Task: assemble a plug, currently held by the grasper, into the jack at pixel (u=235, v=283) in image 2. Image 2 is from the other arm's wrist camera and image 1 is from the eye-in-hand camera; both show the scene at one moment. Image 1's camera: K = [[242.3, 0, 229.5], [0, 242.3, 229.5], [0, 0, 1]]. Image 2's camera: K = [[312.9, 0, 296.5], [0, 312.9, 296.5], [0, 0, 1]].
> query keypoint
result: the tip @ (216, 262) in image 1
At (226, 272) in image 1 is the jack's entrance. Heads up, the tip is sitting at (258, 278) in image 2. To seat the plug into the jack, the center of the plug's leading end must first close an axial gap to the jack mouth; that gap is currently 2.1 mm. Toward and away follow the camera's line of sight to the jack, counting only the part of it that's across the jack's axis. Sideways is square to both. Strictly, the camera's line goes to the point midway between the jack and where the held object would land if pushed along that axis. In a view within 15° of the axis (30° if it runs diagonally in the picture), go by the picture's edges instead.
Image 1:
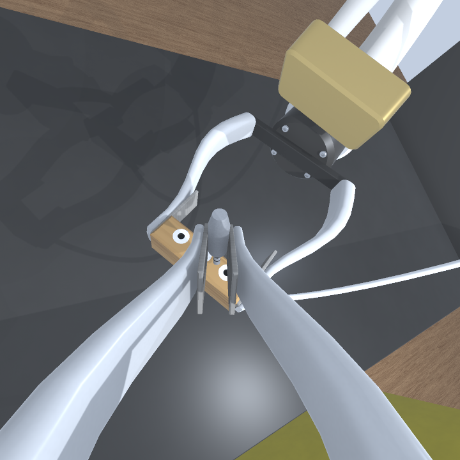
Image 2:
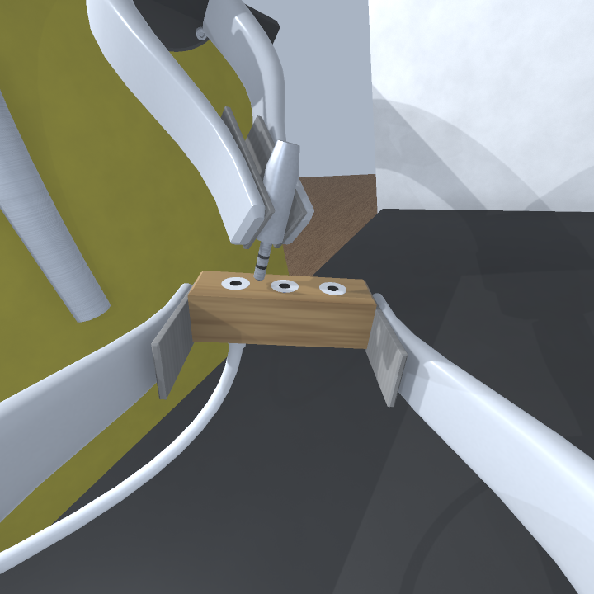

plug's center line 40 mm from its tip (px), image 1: (219, 215)
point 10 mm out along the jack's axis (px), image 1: (231, 266)
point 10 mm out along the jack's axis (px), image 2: (235, 254)
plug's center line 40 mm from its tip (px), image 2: (288, 144)
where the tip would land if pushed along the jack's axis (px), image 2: (258, 284)
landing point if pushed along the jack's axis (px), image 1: (216, 264)
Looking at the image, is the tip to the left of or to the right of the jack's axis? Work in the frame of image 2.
right
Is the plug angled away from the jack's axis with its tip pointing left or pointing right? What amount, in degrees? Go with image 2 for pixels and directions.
left, 10°
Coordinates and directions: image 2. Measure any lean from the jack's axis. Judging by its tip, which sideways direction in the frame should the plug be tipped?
Right
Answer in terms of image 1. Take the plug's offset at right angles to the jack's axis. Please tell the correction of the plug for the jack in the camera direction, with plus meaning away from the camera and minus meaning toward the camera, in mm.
-1.2 mm
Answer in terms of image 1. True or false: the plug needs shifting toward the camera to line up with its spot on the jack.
True
